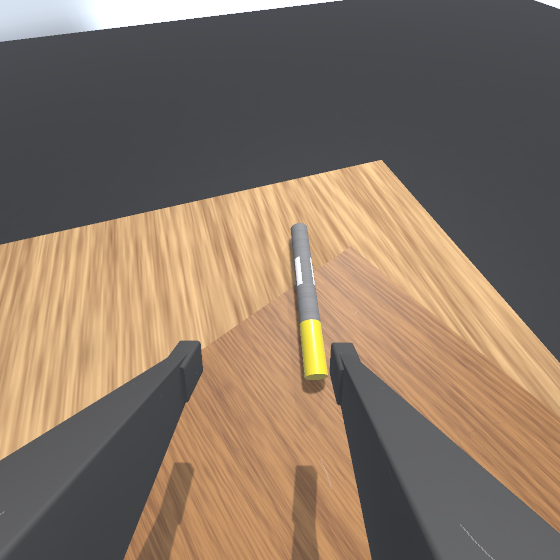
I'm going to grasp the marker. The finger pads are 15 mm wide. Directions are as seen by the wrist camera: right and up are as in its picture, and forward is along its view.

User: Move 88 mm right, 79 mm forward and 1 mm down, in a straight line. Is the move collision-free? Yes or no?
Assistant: No
